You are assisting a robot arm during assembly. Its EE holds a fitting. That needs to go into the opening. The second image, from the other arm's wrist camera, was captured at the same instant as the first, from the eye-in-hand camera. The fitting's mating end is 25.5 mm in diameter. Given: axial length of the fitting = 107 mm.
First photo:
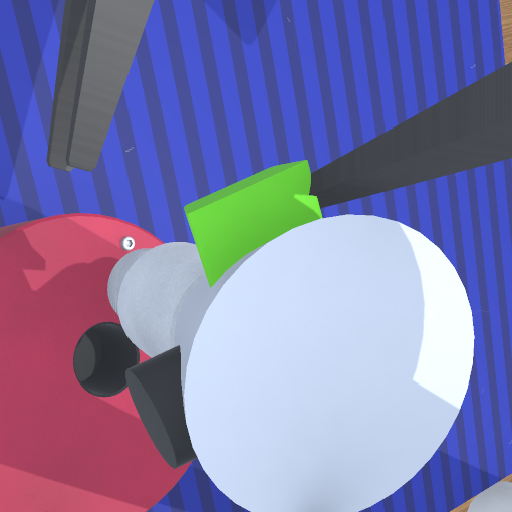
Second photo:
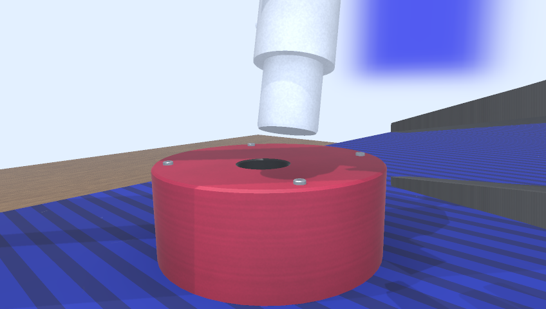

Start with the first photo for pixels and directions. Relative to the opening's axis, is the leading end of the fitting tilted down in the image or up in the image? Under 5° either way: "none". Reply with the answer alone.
Up
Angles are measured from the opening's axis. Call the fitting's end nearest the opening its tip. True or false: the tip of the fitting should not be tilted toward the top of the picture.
True
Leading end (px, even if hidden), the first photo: (143, 286)
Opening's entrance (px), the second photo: (263, 163)
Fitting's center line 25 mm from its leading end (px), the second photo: (292, 72)
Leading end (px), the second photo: (287, 131)
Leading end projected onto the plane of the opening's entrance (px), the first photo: (115, 285)
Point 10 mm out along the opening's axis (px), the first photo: (121, 362)
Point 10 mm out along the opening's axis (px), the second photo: (262, 143)
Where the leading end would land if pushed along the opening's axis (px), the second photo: (287, 174)
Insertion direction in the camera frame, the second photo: [0.01, 0.98, 0.18]
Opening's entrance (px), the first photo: (107, 359)
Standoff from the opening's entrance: 18.7 mm
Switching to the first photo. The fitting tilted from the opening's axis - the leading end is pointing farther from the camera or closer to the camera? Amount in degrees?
11° farther
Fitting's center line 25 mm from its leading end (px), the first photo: (170, 299)
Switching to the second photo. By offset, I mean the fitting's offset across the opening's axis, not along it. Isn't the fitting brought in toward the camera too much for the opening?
Yes
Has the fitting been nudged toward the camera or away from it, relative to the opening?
Toward it
